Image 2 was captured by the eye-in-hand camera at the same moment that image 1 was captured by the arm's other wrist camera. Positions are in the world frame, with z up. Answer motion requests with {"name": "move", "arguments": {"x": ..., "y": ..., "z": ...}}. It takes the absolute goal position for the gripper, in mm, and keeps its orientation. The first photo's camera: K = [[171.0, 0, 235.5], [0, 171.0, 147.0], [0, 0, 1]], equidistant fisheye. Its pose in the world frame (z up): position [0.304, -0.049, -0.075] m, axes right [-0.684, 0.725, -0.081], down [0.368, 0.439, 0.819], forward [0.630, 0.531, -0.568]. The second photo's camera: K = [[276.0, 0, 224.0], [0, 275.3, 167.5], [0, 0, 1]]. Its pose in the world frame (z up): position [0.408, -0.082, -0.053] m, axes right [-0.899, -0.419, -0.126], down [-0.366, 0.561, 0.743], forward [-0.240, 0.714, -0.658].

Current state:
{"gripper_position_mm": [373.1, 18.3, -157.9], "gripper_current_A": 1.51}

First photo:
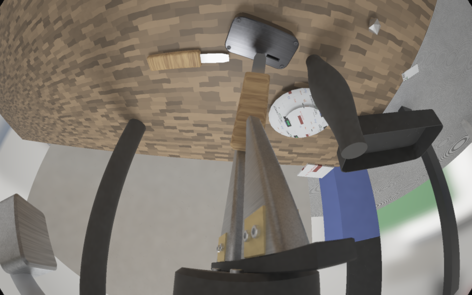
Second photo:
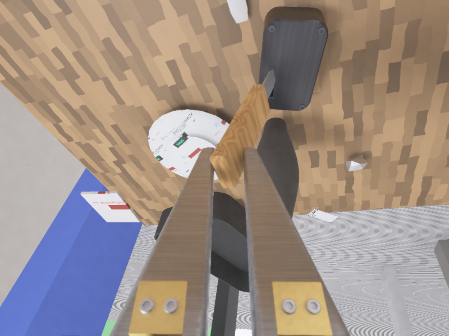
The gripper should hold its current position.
{"name": "move", "arguments": {"x": 373.1, "y": 18.3, "z": -157.9}}
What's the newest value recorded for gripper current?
1.51 A
